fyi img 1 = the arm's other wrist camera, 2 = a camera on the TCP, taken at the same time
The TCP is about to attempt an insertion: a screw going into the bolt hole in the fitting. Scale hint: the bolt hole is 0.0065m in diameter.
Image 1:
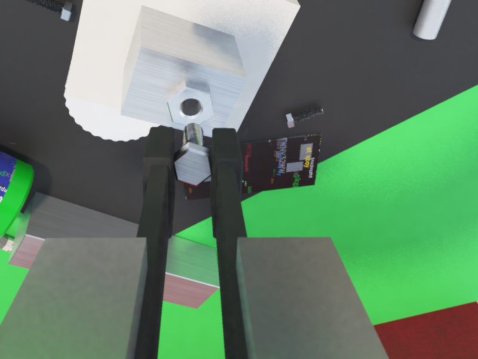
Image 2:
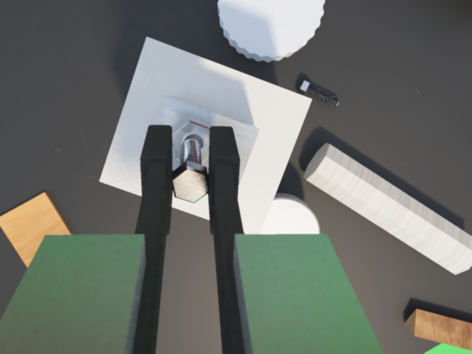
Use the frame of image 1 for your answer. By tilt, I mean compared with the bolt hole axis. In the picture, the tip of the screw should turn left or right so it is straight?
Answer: left
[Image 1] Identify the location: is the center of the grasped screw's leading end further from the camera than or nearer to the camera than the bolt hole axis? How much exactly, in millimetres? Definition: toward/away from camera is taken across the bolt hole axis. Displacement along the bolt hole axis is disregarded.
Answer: 0 mm
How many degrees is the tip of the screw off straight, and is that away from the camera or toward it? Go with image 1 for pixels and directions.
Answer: 17.6°, away from the camera
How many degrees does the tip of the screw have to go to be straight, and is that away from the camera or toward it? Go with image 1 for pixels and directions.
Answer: 17.6°, toward the camera
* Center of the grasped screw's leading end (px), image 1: (193, 131)
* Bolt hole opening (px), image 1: (190, 108)
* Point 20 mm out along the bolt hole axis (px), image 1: (195, 149)
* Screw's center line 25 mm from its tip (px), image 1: (192, 167)
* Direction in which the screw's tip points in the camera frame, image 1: [-0.08, -0.44, 0.89]
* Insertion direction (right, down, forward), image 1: [-0.14, -0.69, 0.71]
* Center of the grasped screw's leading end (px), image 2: (190, 147)
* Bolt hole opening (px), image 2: (193, 144)
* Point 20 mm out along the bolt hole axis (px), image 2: (188, 149)
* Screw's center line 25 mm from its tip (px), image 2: (190, 185)
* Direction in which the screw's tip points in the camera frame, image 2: [-0.08, -0.44, 0.89]
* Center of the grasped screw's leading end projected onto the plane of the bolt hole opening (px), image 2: (193, 144)
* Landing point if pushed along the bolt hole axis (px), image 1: (190, 108)
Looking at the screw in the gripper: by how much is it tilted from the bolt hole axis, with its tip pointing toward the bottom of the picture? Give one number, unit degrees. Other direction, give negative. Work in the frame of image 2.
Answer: -17.4
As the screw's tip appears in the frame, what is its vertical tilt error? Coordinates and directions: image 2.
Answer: Tip tilted up
